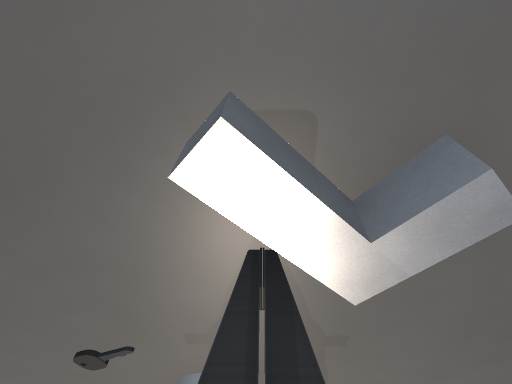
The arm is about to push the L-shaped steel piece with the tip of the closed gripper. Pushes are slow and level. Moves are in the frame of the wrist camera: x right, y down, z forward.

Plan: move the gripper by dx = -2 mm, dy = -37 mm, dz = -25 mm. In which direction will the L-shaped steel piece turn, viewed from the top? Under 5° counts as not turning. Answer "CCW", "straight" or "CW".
CW
